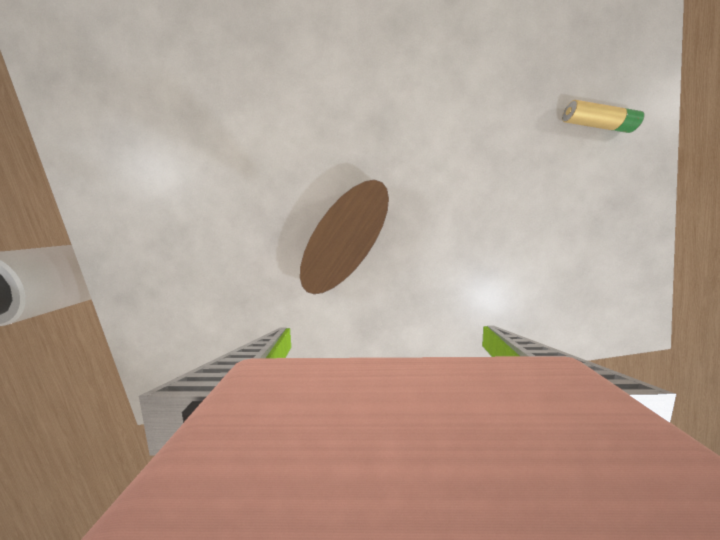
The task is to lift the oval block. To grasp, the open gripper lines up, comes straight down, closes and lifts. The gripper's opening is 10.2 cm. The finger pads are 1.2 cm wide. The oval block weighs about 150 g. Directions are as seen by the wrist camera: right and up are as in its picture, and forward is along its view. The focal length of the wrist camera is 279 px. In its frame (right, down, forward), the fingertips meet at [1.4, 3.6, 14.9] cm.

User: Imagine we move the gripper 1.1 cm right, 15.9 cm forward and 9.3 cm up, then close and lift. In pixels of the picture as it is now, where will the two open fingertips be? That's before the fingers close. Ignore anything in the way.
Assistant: [336, 218] and [428, 217]

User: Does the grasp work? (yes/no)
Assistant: no
